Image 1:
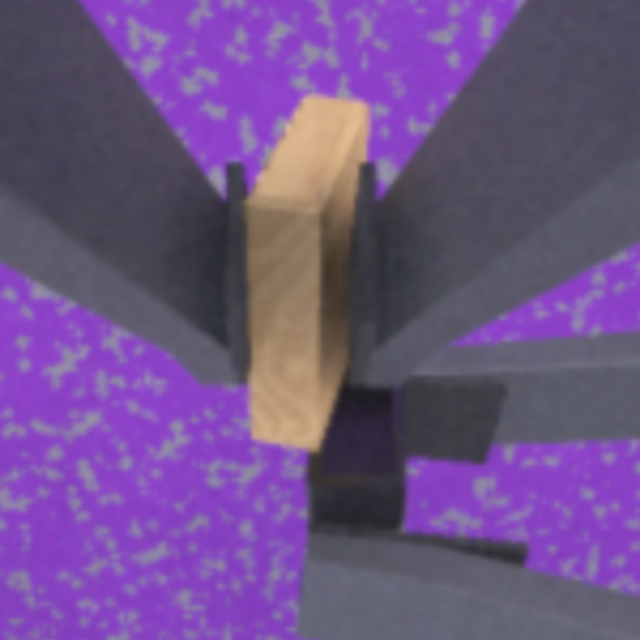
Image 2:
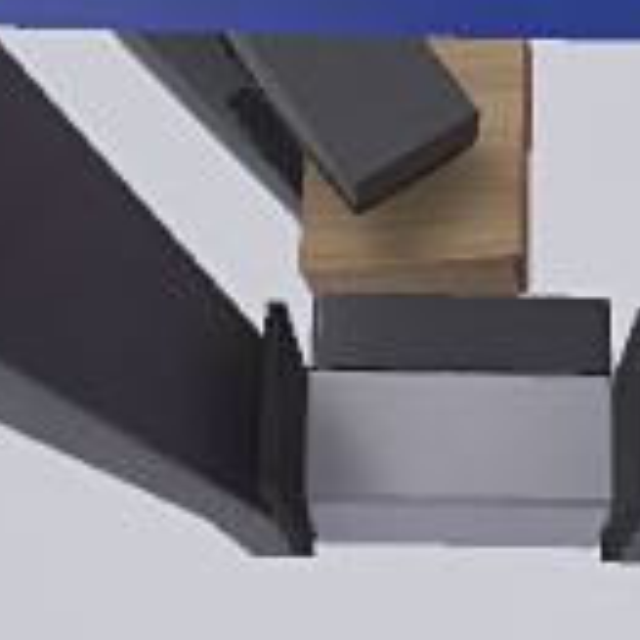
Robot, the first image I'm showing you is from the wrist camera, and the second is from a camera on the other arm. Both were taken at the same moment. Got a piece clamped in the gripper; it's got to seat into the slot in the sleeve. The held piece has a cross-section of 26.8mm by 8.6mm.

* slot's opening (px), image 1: (357, 405)
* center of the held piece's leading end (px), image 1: (309, 384)
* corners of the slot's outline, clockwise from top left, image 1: (325, 343), (391, 344), (394, 475), (318, 474)
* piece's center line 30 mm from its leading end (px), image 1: (310, 194)
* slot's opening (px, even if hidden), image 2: (461, 326)
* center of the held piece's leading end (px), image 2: (414, 288)
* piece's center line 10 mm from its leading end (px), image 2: (417, 215)
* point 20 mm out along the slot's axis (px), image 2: (464, 177)
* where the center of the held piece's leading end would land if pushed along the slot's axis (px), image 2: (412, 353)
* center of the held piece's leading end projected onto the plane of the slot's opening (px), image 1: (310, 431)

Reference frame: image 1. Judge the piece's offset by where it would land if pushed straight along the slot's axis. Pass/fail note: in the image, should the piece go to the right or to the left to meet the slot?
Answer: To the right

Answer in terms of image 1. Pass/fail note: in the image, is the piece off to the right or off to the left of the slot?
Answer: Off to the left

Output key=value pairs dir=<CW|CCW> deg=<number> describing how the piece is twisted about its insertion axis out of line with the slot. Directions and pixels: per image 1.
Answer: dir=CW deg=11

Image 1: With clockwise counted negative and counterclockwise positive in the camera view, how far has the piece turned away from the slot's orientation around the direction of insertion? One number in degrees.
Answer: -11°

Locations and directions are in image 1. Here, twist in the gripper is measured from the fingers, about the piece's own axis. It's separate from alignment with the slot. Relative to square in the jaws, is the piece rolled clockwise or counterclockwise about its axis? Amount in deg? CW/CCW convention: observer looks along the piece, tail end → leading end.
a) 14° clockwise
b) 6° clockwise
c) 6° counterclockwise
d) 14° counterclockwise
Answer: a

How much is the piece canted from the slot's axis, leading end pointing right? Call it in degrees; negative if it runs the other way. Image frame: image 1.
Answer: -2

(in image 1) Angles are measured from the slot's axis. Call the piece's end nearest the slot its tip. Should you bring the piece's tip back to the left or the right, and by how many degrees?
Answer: The right, 2°

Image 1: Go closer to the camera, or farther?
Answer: Farther.

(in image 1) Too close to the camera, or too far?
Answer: Too close.
